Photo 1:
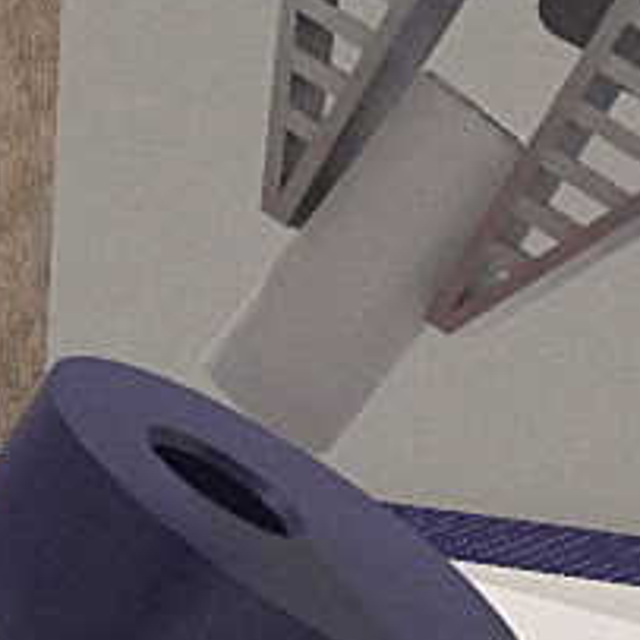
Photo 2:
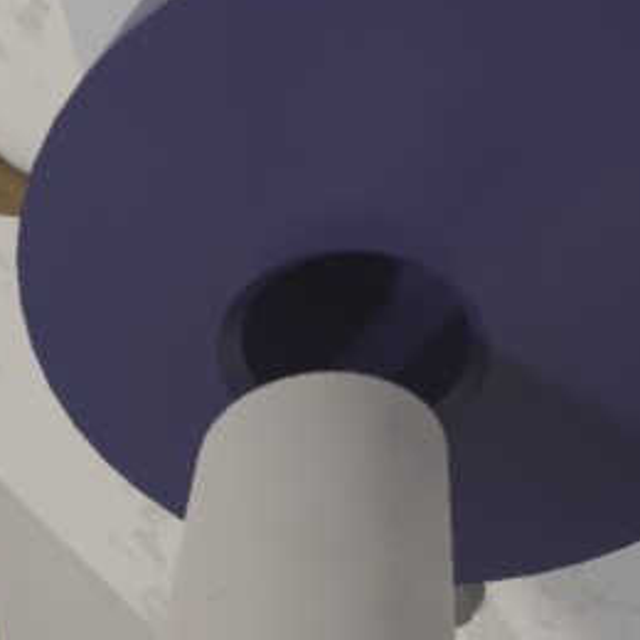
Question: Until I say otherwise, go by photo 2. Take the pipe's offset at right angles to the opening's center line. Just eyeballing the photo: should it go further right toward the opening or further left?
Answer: It should go further right.
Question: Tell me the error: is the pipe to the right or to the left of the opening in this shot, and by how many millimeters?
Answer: To the left, 1.1 millimeters
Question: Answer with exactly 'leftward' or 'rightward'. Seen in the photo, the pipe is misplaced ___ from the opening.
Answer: leftward
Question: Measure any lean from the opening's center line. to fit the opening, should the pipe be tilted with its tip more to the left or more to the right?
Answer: right
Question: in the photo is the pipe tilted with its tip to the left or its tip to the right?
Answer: left
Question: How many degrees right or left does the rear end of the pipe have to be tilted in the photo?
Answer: 4.4° left.
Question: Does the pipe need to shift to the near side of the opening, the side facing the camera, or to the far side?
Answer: near
